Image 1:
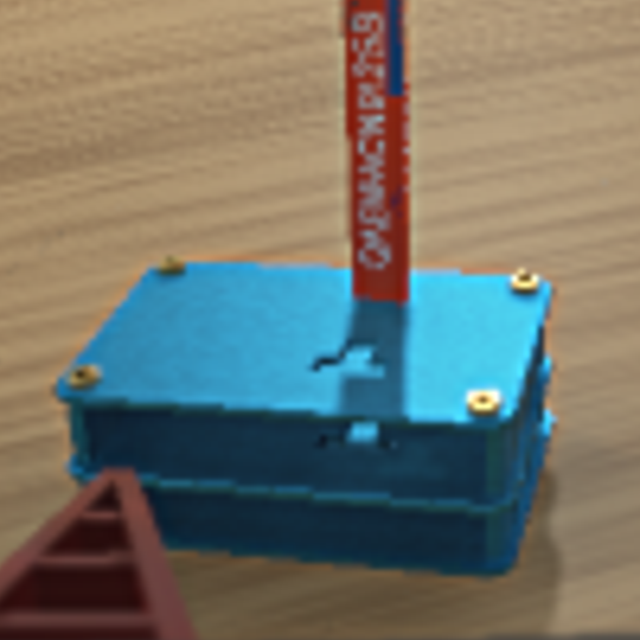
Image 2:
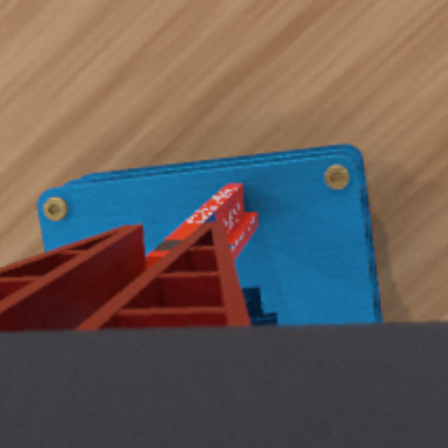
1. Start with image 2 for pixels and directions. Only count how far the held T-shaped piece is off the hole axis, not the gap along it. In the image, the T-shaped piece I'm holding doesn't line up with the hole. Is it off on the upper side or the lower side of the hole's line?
upper
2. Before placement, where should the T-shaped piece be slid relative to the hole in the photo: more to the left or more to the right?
It should be slid more to the right.
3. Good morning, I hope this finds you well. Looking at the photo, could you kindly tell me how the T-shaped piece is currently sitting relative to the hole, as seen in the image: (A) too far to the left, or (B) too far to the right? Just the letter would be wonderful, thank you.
A
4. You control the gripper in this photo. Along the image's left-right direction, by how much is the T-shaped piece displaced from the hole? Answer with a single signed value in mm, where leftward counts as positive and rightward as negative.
+4 mm
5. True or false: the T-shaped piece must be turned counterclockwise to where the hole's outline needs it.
True
